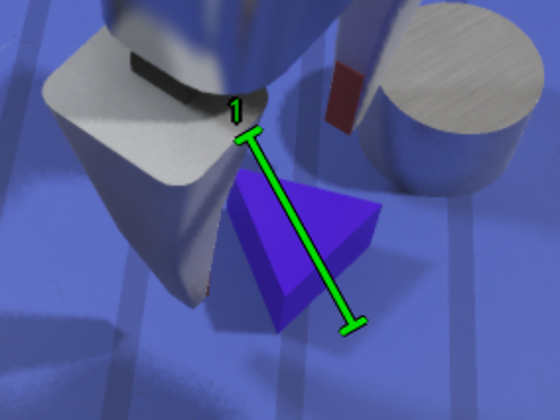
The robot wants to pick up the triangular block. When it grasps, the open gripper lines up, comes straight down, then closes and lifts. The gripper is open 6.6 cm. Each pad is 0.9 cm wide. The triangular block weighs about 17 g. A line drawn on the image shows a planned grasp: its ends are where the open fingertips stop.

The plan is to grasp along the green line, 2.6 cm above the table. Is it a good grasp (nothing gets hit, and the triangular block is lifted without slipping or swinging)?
No
